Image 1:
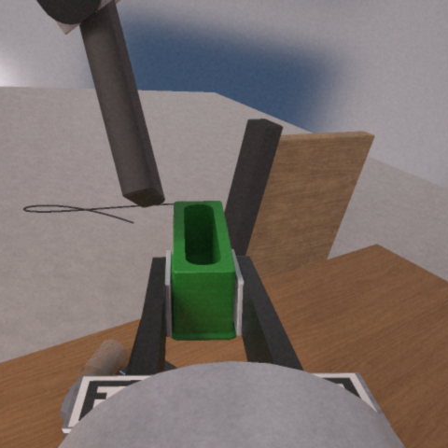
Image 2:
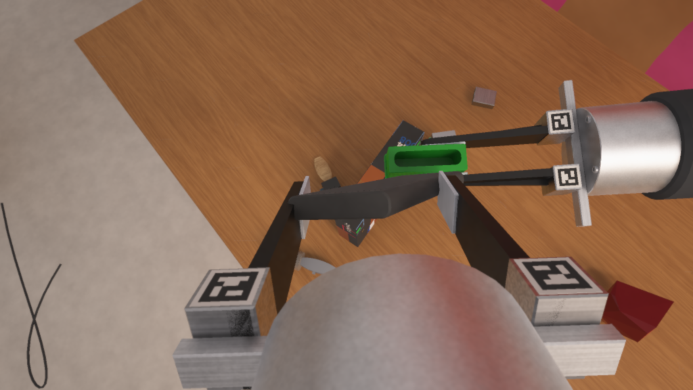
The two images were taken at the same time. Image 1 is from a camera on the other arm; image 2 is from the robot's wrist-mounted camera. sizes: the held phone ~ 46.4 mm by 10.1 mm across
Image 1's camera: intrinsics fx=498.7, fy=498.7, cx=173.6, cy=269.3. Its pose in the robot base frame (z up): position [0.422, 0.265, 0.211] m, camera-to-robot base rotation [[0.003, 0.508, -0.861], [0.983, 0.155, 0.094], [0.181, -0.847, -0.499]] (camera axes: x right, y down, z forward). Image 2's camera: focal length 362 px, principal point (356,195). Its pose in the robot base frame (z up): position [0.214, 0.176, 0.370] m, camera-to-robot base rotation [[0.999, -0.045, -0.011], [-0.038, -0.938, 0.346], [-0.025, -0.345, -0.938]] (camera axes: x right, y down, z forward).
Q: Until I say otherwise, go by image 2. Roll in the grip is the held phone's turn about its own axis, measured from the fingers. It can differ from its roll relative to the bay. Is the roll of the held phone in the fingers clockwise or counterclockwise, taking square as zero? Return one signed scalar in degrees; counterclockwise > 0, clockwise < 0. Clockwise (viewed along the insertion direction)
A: +4

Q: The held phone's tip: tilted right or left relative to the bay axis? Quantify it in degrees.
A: 27° right

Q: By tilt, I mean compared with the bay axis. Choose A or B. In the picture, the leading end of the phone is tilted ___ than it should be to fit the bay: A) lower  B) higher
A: B

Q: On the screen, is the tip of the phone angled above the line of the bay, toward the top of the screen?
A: Yes

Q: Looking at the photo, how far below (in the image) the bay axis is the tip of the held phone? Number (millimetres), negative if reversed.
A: +19

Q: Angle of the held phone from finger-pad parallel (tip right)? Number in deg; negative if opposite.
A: +28
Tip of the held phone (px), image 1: (146,200)
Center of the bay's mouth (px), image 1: (200,231)
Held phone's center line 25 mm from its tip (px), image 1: (128,129)
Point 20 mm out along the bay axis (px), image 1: (200,177)
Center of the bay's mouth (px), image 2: (427,158)
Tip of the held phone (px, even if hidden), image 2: (428,180)
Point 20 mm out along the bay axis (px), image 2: (433,150)
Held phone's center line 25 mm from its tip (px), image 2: (416,184)
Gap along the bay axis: 11 mm
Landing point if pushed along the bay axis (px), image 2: (426,183)
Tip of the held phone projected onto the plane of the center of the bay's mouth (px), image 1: (148,229)
